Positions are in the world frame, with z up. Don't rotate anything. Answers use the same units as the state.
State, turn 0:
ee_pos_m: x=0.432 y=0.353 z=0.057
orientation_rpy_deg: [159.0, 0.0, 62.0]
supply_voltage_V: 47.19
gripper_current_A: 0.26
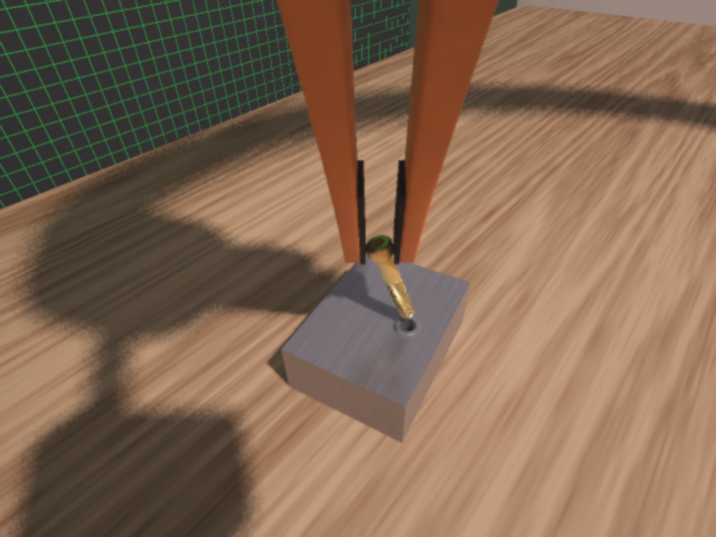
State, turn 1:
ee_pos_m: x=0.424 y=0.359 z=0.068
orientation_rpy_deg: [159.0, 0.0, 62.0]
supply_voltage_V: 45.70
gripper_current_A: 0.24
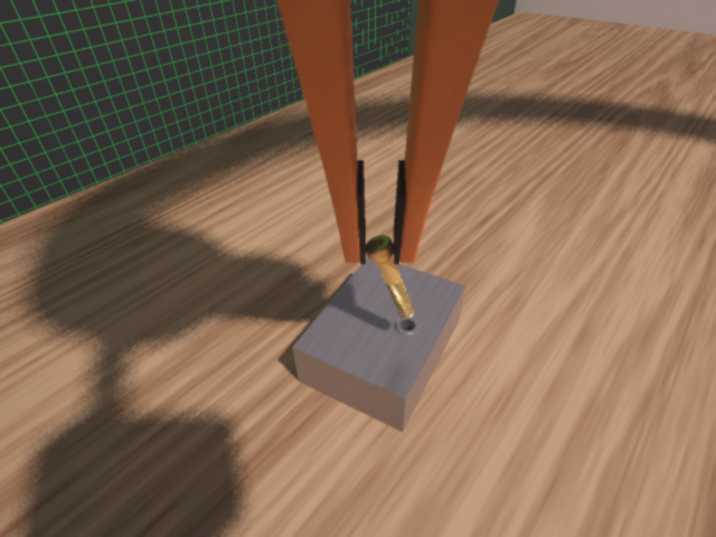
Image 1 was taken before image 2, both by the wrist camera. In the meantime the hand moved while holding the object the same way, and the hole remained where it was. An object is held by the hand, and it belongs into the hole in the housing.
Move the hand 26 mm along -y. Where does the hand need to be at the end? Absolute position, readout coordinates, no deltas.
x=0.424 y=0.333 z=0.068
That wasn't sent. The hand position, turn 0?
x=0.432 y=0.353 z=0.057
